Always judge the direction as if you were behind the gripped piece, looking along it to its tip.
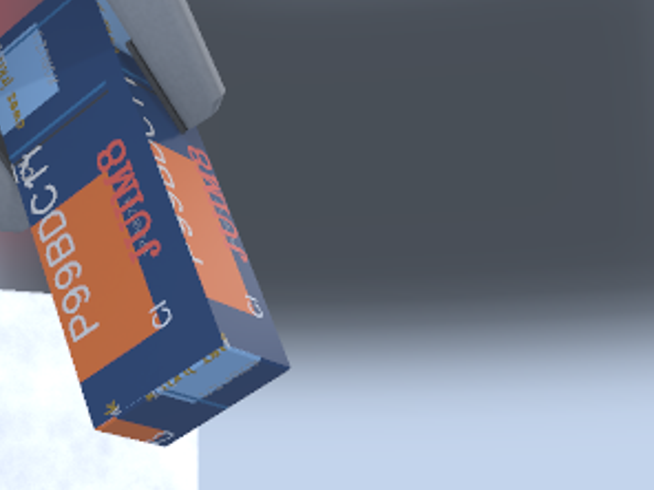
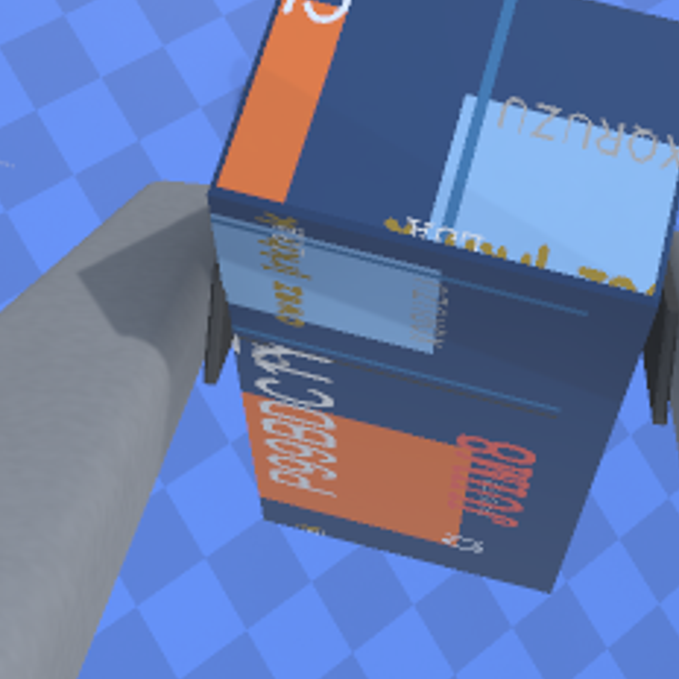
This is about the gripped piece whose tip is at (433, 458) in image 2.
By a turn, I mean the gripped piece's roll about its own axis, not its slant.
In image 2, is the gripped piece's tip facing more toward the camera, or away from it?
Away

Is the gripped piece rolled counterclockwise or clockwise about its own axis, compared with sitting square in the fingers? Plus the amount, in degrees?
Clockwise, 9°
